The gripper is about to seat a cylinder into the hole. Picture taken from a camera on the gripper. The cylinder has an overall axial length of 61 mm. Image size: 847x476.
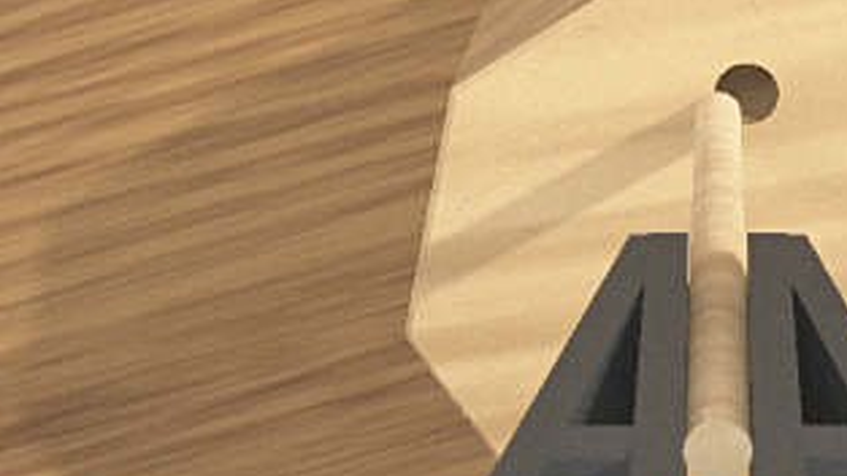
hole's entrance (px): [746, 93]
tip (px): [717, 114]
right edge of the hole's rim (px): [778, 93]
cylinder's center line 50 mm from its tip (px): [717, 370]
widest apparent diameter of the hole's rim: 65 px
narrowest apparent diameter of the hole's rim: 61 px
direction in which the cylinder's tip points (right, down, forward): [0.00, -0.24, 0.97]
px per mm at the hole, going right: 10.8

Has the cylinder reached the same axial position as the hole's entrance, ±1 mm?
yes
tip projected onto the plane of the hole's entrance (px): [717, 113]

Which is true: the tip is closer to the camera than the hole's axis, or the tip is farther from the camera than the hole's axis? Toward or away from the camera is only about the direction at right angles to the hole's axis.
farther

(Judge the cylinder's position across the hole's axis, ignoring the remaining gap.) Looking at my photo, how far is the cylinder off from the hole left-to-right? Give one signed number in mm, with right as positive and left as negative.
-2.7 mm

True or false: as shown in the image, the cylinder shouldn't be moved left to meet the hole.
True

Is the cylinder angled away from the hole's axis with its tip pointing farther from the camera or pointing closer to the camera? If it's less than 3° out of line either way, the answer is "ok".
ok

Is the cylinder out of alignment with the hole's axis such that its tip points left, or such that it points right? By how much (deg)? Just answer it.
right, 0.1°
